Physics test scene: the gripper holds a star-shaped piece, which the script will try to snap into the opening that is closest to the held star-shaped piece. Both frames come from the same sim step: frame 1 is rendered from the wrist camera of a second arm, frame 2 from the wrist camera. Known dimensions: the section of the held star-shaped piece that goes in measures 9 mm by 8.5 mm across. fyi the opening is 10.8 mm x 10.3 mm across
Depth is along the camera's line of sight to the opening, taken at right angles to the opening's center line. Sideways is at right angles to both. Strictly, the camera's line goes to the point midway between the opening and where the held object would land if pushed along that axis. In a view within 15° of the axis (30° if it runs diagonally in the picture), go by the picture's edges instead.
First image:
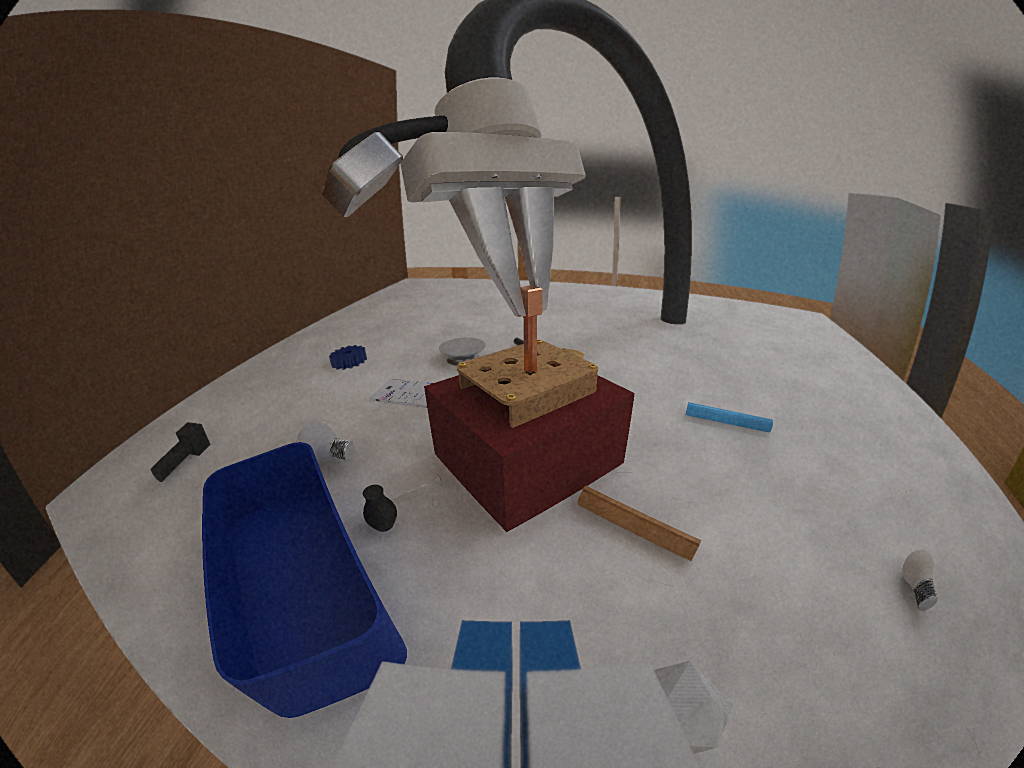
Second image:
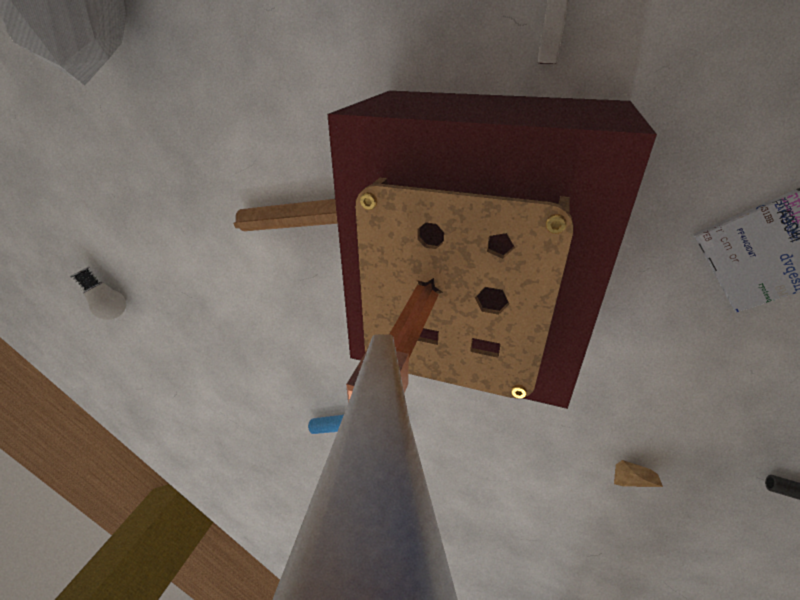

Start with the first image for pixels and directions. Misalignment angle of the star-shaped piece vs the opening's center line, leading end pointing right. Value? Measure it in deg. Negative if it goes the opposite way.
0
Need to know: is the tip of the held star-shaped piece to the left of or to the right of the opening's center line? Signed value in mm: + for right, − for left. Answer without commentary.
0.4
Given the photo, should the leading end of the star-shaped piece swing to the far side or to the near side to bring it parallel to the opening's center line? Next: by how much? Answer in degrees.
0°
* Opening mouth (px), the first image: [529, 371]
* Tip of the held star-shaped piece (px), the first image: [530, 370]
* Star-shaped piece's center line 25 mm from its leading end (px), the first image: [530, 336]
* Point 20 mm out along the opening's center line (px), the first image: [529, 345]
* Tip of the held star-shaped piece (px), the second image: [426, 292]
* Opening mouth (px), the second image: [428, 289]
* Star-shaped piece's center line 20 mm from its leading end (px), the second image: [411, 322]
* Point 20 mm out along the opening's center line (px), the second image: [412, 319]
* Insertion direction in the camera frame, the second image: [0.32, -0.53, 0.79]
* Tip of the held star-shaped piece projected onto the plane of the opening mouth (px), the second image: [427, 290]
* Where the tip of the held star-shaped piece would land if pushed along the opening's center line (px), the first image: [530, 371]
